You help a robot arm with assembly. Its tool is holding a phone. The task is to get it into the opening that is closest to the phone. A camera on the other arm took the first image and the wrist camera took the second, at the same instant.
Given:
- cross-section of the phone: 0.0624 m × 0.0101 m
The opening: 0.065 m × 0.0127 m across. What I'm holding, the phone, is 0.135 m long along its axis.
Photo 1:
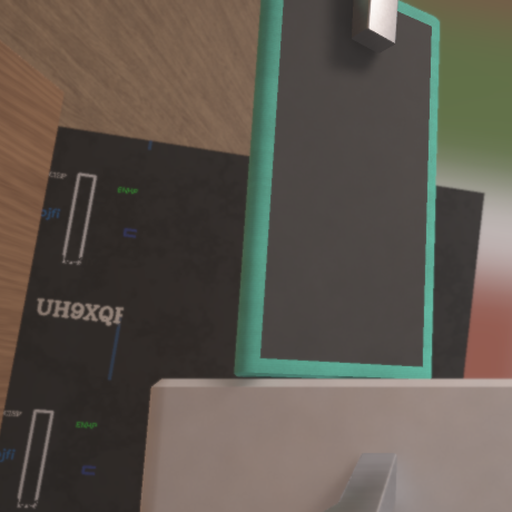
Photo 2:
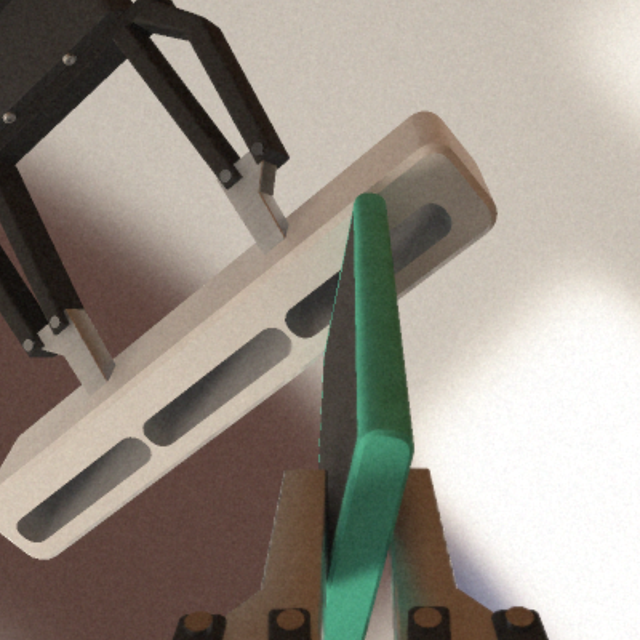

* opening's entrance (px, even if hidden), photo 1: [324, 382]
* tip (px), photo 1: [341, 379]
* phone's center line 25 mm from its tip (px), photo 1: [344, 302]
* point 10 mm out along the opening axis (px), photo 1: [326, 350]
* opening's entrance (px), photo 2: [366, 273]
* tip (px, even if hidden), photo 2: [353, 283]
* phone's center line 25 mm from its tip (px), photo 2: [354, 317]
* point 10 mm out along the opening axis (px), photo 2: [366, 285]
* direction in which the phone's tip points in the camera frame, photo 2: [-0.01, -0.45, 0.89]
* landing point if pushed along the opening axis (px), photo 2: [353, 282]
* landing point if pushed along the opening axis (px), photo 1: [340, 382]

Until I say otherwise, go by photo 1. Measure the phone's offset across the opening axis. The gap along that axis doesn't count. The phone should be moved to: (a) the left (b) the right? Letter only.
a

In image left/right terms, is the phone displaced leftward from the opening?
No

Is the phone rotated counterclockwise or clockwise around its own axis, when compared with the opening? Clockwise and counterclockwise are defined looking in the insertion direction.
counterclockwise

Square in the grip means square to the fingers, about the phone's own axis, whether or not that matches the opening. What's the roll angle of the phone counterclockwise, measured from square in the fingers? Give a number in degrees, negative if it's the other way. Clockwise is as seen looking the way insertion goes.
-12

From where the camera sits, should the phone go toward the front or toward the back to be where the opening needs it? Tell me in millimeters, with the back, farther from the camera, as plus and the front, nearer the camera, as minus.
+1.7 mm

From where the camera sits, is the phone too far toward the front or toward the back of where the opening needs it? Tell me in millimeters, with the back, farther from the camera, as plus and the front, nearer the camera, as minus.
-1.7 mm

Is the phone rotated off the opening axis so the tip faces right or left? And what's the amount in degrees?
0 degrees
